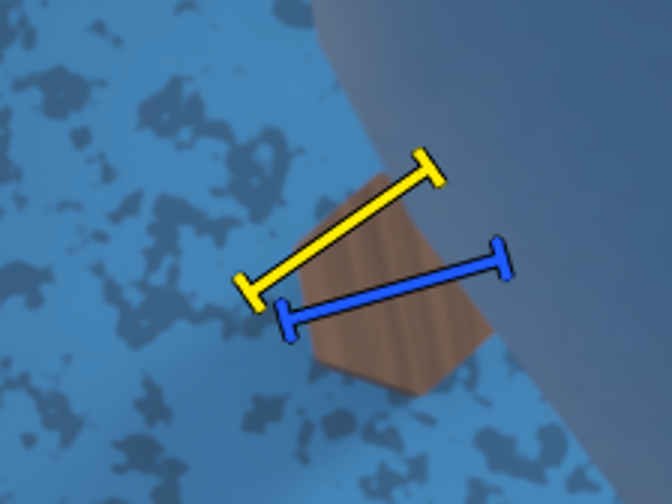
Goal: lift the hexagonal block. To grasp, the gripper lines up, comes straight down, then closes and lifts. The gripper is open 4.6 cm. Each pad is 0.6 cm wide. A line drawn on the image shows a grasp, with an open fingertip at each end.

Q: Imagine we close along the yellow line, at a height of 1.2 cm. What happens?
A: It slips out as the fingers close.
